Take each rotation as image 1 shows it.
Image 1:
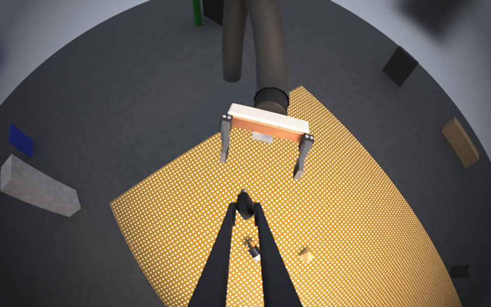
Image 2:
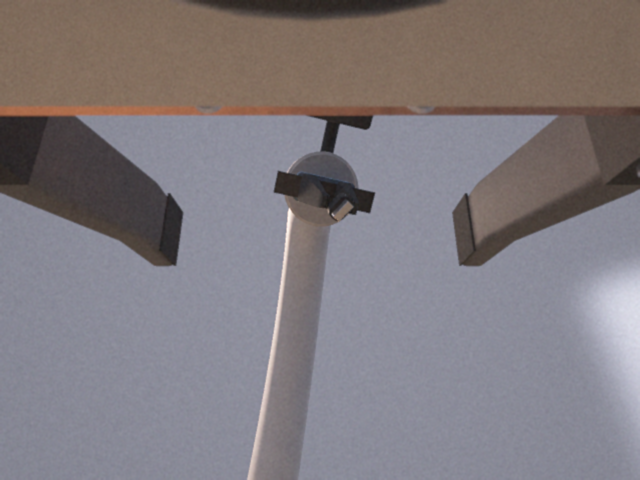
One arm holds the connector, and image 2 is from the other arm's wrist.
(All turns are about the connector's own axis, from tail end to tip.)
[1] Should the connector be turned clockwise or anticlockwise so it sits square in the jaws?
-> clockwise

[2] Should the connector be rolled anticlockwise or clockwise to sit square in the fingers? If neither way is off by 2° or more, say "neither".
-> clockwise
